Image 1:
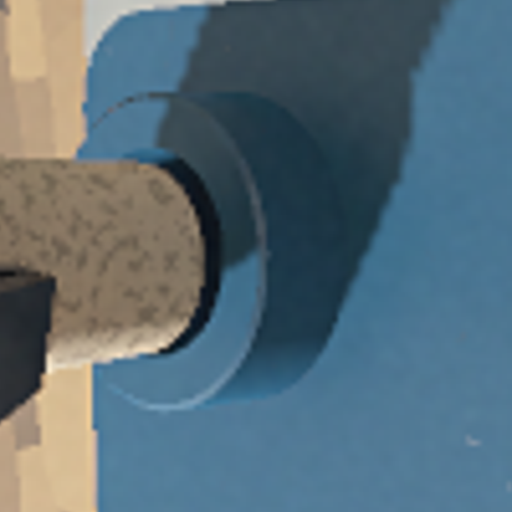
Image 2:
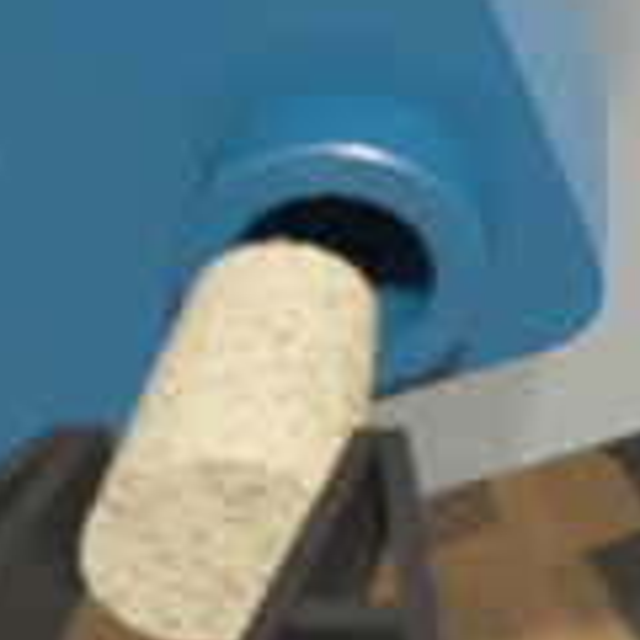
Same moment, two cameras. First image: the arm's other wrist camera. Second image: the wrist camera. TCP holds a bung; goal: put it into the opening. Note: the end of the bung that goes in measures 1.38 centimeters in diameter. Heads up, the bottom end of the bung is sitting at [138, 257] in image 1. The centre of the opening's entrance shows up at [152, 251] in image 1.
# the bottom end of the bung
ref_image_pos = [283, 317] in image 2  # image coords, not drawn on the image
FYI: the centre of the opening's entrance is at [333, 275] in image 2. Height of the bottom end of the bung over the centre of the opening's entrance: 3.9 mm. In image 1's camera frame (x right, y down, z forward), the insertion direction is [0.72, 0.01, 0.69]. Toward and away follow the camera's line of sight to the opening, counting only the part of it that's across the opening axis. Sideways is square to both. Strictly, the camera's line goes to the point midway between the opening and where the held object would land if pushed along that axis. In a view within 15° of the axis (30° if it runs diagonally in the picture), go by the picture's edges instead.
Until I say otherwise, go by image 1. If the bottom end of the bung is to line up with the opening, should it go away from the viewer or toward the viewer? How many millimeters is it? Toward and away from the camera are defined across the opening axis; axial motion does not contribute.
Away, 3.0 mm
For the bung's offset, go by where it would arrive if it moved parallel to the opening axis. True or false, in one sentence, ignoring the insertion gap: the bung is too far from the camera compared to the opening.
False, it is not too far from the camera.
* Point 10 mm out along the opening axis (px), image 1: [37, 259]
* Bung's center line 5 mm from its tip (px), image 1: [80, 261]
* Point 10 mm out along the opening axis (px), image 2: [312, 360]
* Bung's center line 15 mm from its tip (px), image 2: [244, 458]
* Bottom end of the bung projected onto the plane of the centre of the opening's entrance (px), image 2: [291, 285]
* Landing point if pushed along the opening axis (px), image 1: [182, 253]
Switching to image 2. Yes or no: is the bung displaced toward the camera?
No
